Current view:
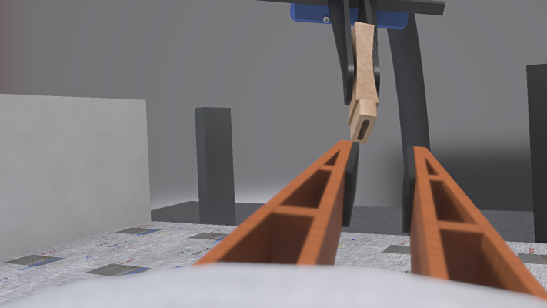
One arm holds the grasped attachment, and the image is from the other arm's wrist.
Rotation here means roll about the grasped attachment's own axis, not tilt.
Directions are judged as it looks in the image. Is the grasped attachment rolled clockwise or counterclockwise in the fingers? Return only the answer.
Clockwise
